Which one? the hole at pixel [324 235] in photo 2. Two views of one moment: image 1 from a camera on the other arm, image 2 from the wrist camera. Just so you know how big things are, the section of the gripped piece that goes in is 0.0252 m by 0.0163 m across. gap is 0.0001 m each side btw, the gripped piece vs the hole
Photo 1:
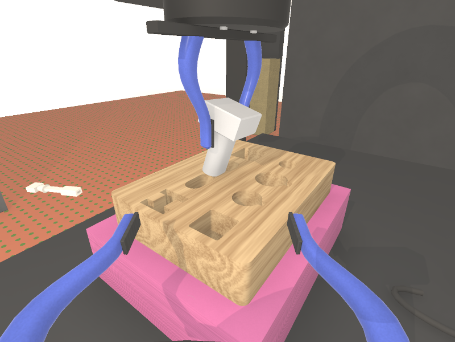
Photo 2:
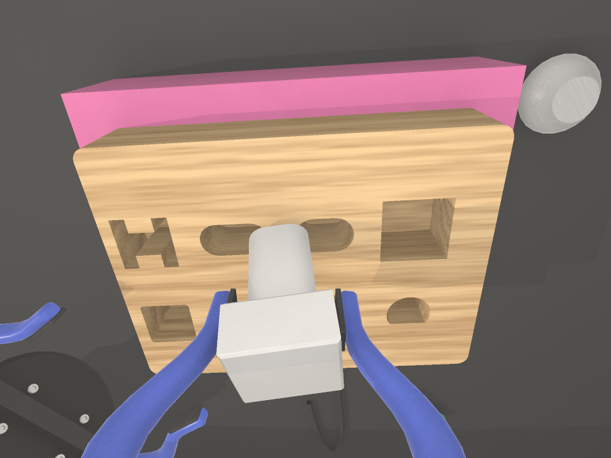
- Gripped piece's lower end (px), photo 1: (214, 169)
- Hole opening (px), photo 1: (227, 165)
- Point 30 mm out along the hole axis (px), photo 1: (228, 135)
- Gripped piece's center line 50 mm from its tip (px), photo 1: (230, 118)
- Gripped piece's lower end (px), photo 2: (278, 239)
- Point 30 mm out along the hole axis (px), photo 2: (327, 276)
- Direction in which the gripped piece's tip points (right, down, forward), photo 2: [-0.10, -0.70, 0.71]
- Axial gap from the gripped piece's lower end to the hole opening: 3 mm
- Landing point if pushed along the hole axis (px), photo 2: (279, 235)
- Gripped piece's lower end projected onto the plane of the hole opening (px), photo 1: (214, 172)

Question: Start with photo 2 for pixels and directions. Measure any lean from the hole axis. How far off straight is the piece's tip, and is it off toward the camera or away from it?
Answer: 16°, toward the camera

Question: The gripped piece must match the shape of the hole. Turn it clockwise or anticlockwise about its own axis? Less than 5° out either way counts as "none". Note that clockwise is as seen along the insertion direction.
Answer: none

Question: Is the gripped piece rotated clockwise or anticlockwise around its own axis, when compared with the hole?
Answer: Anticlockwise

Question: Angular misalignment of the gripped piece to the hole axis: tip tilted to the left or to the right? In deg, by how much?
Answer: Left, 6°

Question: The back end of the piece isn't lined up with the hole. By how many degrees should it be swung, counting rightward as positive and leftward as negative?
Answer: -6°

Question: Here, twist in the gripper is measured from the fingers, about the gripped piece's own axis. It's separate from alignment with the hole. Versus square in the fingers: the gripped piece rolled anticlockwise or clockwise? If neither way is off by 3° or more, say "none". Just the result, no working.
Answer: Anticlockwise

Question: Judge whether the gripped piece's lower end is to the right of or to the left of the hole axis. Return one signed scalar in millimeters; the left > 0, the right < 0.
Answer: 19

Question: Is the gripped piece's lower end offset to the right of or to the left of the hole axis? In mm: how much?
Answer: Left, 19 mm

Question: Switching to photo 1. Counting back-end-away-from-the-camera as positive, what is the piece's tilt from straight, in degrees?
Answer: -6 degrees

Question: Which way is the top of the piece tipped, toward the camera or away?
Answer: toward
